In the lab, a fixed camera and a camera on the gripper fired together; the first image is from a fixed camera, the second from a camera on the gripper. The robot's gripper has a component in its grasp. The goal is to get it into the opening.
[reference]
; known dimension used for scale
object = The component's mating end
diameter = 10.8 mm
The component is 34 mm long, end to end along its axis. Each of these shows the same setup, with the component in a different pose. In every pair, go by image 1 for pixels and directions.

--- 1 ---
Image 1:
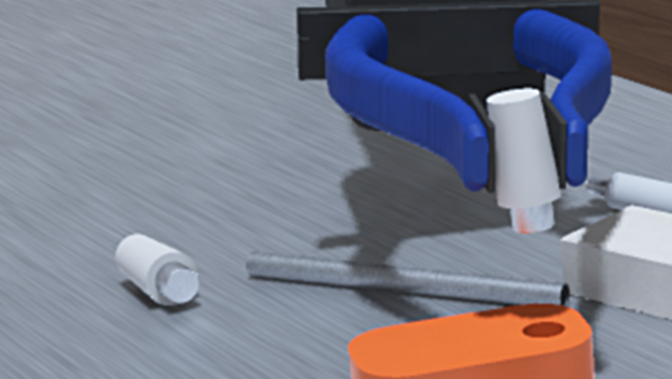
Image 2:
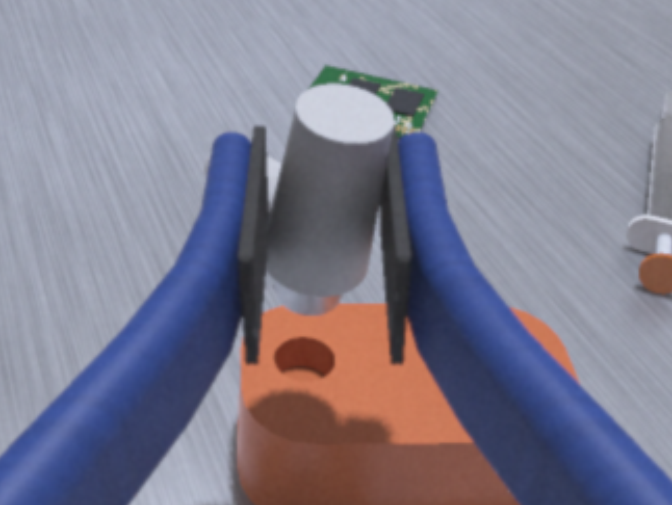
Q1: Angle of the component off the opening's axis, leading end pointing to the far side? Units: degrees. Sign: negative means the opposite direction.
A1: -4

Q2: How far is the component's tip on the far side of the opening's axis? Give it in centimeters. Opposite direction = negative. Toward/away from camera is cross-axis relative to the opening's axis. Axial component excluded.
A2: 1.0
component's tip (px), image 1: (534, 226)

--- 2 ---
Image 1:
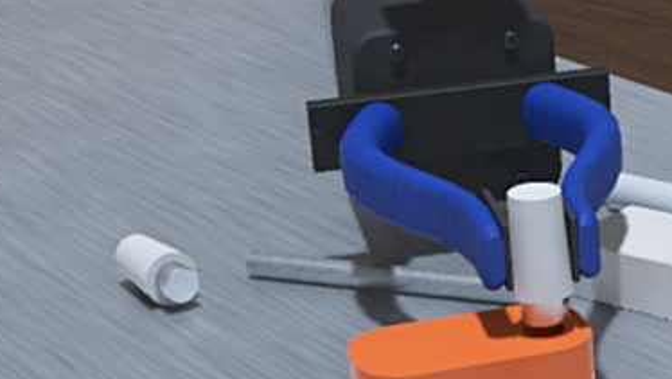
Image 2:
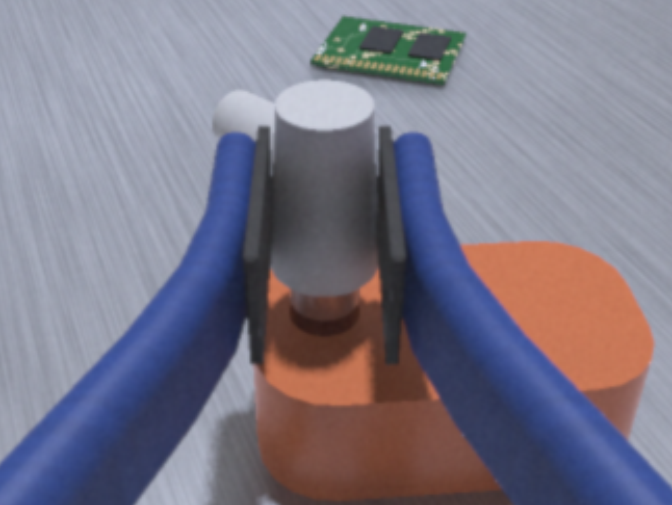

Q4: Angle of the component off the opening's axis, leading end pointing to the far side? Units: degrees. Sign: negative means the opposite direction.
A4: 0

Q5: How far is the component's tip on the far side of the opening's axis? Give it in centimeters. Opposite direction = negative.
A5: 0.0
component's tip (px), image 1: (543, 319)

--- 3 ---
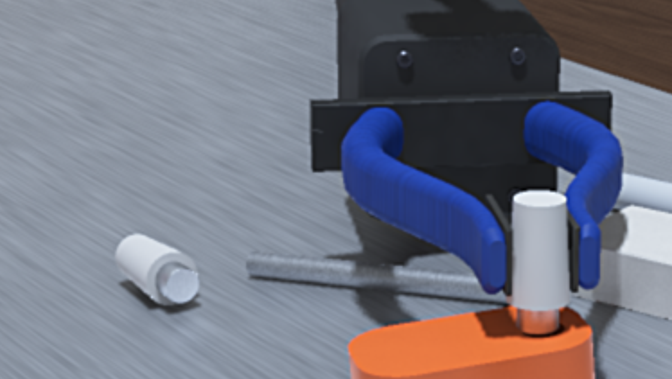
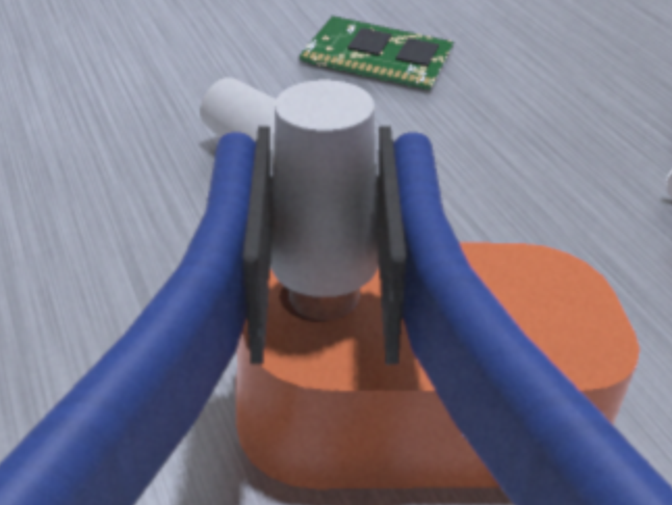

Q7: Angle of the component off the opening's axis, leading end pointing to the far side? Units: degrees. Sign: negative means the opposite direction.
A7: -2

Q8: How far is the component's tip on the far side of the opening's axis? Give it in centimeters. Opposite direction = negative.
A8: 0.0
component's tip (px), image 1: (537, 327)

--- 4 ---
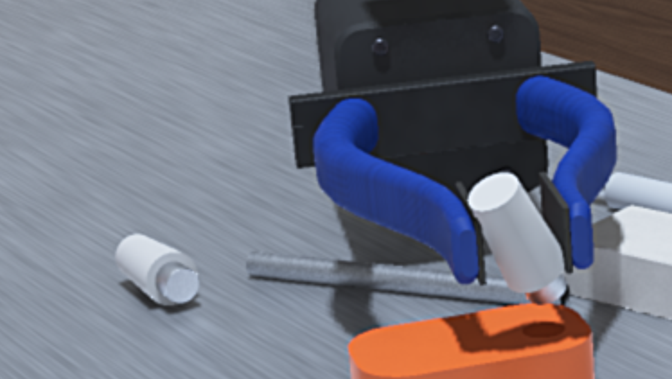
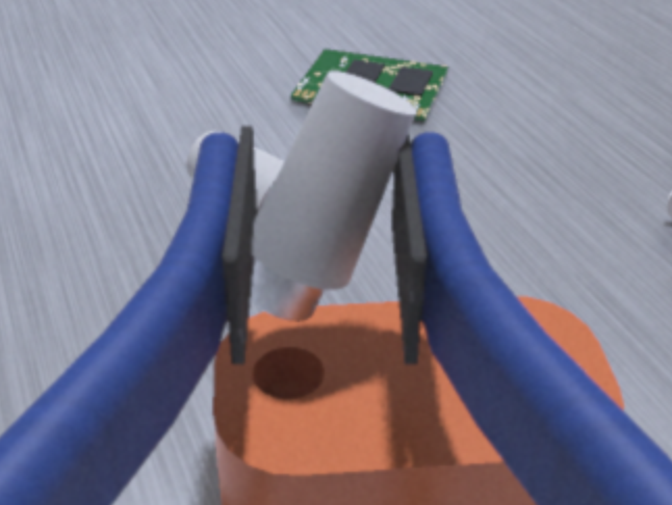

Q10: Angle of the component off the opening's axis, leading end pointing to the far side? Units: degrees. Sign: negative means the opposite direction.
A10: 19

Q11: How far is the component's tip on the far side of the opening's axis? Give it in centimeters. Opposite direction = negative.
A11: -0.3
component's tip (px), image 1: (547, 290)

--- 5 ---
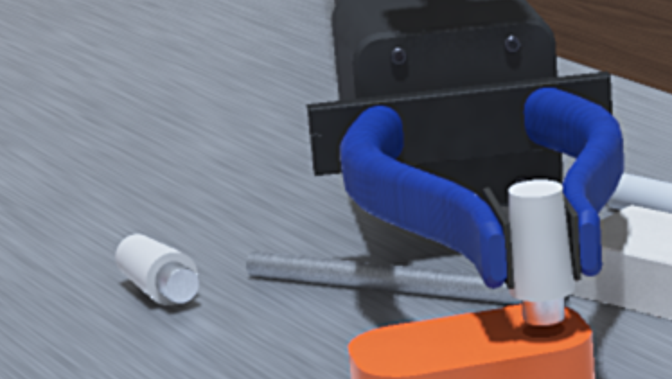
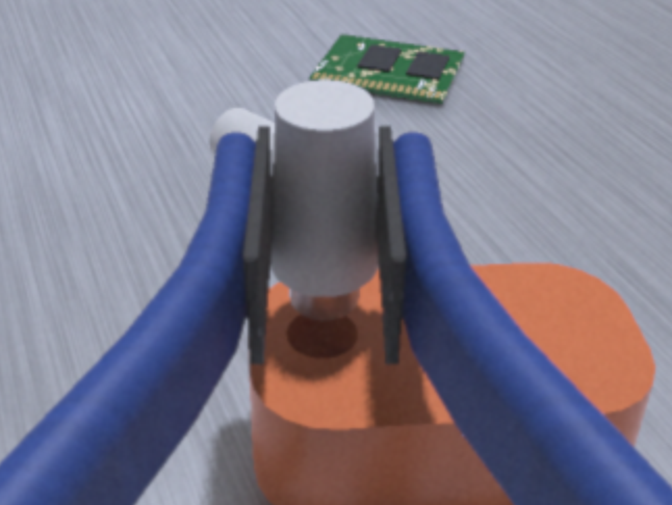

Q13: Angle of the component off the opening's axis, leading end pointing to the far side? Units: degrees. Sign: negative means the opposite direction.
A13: -1

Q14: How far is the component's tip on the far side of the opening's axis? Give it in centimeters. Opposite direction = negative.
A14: -0.3
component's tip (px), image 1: (543, 318)
